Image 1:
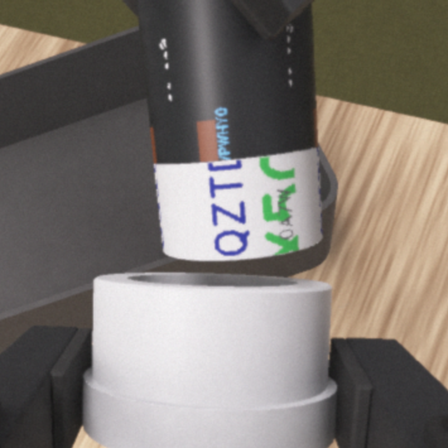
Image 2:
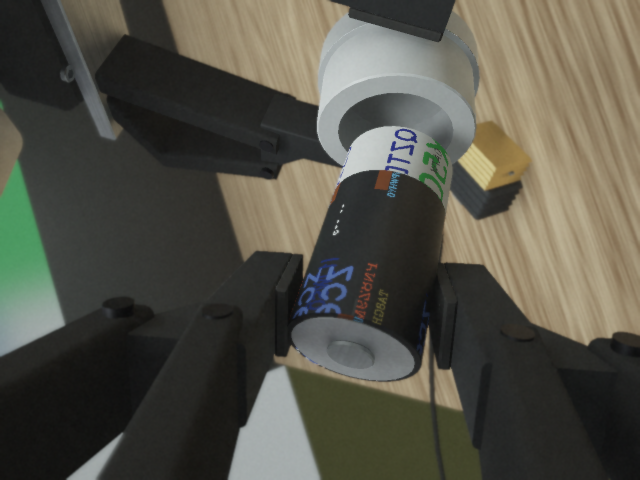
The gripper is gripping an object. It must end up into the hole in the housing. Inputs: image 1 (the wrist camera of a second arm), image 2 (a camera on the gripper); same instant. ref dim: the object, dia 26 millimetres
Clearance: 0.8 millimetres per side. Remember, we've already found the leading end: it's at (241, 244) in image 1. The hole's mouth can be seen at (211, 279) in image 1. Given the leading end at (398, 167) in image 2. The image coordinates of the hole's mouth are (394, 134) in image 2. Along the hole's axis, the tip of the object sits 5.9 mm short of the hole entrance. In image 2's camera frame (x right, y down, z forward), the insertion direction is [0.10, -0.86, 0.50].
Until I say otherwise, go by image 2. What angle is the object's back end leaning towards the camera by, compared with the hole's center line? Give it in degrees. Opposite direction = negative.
9
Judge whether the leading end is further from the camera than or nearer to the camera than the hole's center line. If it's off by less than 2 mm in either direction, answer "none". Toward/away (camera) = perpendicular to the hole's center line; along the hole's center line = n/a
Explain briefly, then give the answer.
Image 2: leading end at (398, 167), hole at (394, 134)
Image 1: leading end at (241, 244), hole at (211, 279)
Let g be the gap along the axis, d the offset away from image 2's camera, and s the offset to the right in image 2
s ≈ 1.3 mm
In image 2 it looks 7.8 mm out along the axis: 0.75 g + 0.66 d = 7.8
In image 1 it looks 4.8 mm across the axis (right is positive): 0.98 d - 0.2 s = 4.8
Solving: g = 5.9 mm, d = 5.2 mm
So: Further
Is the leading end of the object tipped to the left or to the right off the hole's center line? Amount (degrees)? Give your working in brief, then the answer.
Leading end at (398, 167)
50 mm back along its center line: (351, 351)
If it were straight, that would be at (391, 371)
The difference has a component of 39.6 px to the left
At about 5.26 px/mm, that's 39.6 / 5.26 = 7.5 mm
Its back end leans asin(7.5 / 50) = 9° that way, so its leading end points to the right
So: 9° right
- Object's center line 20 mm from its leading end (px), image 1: (231, 120)
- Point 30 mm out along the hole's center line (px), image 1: (217, 92)
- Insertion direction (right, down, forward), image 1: [-0.02, 1.00, 0.09]
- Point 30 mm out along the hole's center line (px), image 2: (390, 243)
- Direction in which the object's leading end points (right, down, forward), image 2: [0.26, -0.76, 0.59]
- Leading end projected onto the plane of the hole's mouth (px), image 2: (399, 148)
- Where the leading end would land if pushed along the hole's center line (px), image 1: (240, 279)
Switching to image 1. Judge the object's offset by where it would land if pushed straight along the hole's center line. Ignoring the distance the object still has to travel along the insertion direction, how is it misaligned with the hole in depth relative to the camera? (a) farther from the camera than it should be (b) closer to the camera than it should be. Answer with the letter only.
a
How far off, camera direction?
2.4 mm too far from the camera.
